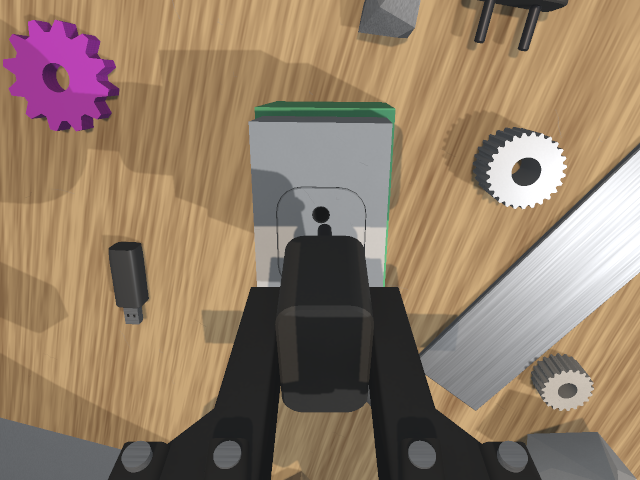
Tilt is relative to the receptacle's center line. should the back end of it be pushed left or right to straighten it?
left
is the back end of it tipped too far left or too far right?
right
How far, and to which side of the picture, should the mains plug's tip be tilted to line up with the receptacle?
5° to the right
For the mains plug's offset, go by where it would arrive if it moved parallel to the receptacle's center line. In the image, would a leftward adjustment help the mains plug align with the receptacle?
Yes
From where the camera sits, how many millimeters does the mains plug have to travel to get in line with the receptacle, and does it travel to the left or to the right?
2 mm, to the left
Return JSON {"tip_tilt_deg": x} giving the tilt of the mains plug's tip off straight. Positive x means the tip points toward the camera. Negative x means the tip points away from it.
{"tip_tilt_deg": 13}
